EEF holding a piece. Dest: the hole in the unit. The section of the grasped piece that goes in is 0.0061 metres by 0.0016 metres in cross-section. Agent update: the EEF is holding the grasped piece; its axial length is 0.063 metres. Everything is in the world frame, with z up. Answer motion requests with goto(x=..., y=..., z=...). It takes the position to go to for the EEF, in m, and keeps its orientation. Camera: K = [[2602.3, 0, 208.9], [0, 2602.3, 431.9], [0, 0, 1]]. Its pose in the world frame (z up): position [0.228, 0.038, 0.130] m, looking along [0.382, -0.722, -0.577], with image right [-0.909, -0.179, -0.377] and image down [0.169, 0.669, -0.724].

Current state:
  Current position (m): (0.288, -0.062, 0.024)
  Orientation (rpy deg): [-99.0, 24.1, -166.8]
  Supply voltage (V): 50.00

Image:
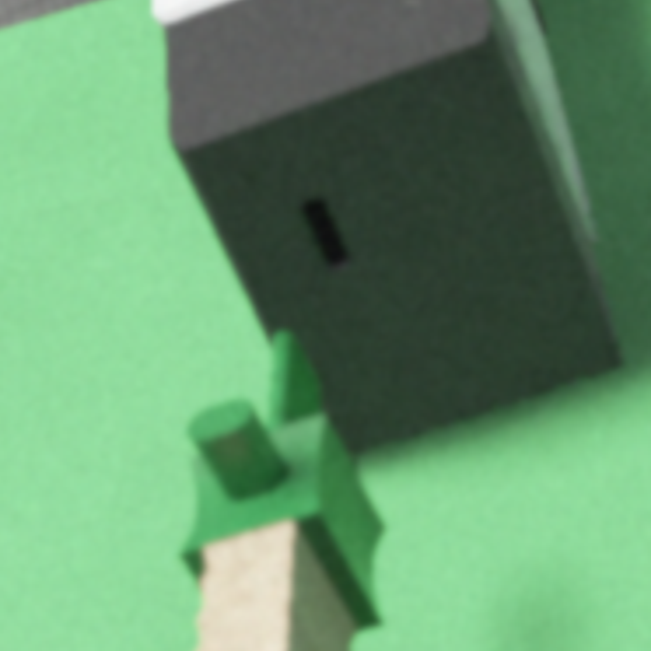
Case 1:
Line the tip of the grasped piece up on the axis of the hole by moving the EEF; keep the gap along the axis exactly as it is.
goto(x=0.285, y=-0.063, z=0.022)
